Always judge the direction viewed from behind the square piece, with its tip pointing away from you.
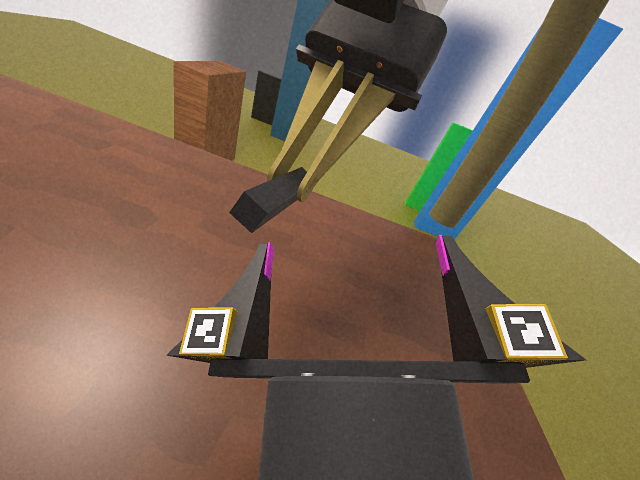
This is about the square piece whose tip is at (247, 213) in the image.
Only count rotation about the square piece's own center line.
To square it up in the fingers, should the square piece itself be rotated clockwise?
yes
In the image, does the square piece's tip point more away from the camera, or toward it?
toward
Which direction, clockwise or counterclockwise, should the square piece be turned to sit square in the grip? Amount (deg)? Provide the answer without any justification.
20 degrees clockwise
